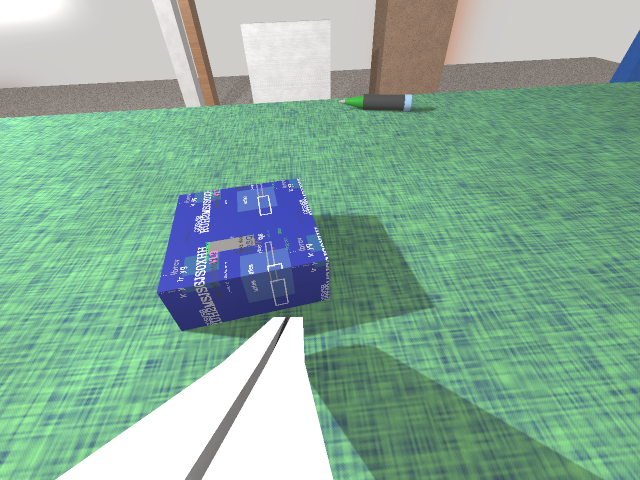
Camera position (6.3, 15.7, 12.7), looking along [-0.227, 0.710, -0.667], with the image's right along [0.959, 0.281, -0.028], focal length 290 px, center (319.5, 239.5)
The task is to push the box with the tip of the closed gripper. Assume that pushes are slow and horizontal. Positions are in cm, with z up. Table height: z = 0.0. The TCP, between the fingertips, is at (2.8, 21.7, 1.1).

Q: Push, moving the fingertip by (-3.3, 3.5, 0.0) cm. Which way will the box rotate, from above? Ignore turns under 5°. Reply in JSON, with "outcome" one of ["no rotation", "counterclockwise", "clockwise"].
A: {"outcome": "no rotation"}
